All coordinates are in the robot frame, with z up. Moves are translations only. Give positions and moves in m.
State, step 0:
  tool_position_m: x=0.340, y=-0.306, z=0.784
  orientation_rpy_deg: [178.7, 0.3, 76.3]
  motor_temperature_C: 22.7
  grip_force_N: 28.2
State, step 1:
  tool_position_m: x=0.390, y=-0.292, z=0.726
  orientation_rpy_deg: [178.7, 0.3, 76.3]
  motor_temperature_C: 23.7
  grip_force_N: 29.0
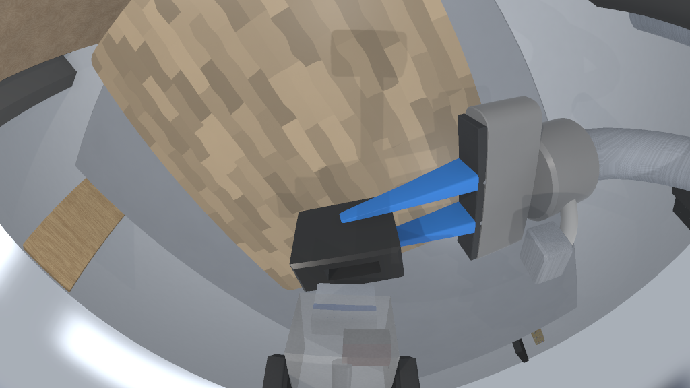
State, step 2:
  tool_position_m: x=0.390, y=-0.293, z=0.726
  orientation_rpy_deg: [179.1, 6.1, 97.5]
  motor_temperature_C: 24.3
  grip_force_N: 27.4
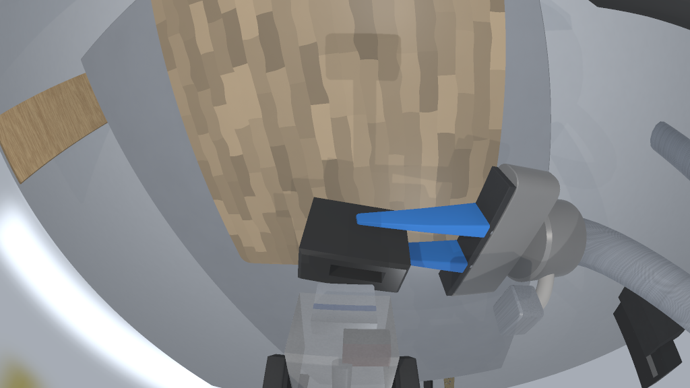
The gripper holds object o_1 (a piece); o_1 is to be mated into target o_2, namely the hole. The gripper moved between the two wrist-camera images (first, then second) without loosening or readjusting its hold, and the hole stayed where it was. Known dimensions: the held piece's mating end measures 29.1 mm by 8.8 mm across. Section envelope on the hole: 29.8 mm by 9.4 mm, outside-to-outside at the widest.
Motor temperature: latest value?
24.3 C
